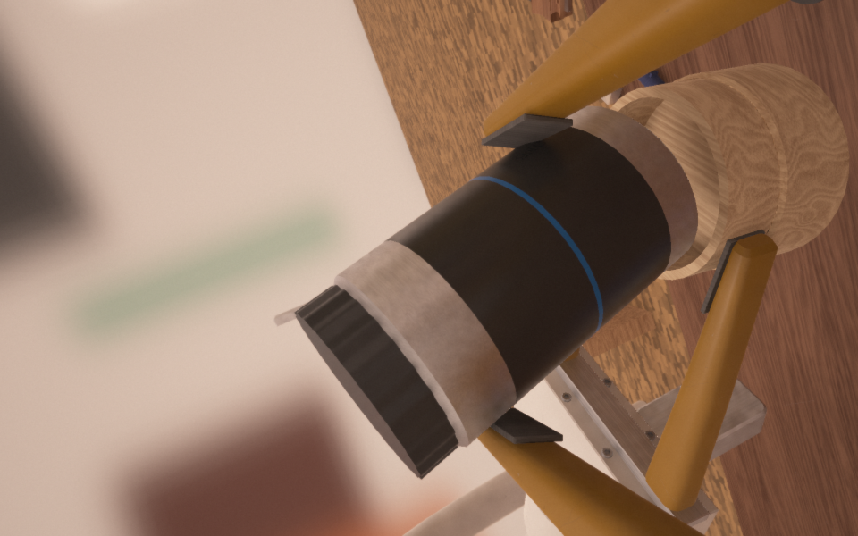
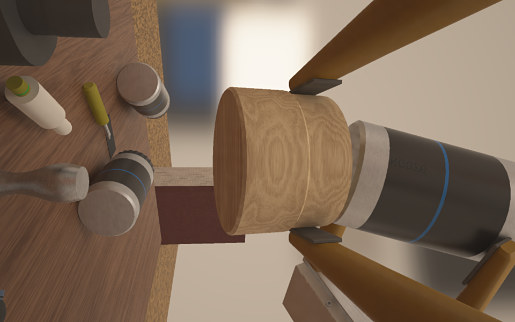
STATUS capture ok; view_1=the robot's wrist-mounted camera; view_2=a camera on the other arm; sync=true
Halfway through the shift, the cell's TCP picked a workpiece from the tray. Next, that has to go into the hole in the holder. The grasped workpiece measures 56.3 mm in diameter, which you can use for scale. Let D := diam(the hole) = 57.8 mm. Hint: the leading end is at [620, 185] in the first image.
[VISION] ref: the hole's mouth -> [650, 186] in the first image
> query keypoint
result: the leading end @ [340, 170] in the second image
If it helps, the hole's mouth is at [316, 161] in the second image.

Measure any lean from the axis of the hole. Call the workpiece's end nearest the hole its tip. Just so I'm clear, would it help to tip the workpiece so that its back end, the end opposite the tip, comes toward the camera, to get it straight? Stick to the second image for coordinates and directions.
No
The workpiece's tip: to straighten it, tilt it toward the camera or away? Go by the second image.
Toward, by 16°.
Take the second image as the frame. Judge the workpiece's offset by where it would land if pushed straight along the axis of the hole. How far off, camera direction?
7.1 mm too far from the camera.
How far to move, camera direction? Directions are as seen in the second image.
7.1 mm toward the camera.
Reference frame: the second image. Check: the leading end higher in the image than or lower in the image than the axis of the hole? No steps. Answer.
Lower
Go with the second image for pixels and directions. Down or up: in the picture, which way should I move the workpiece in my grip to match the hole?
up
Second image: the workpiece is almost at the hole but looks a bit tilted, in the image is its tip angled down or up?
its tip is angled up.
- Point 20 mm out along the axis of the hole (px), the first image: [599, 198]
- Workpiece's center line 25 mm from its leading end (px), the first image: [563, 230]
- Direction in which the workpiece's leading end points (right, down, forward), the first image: [0.77, -0.57, 0.29]
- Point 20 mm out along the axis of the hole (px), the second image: [351, 161]
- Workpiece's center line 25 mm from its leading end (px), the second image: [385, 182]
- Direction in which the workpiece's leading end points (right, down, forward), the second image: [-0.97, -0.26, -0.02]
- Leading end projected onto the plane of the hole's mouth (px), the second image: [310, 170]
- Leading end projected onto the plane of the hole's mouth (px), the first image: [665, 174]
